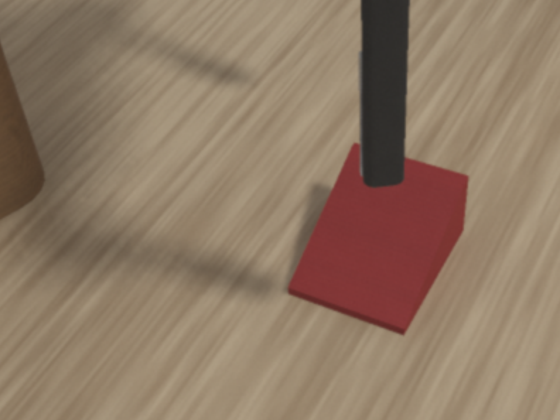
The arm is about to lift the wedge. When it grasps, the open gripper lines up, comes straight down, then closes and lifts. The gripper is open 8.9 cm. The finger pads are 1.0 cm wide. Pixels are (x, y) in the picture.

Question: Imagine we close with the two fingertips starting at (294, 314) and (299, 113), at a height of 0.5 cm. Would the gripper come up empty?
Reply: Yes.
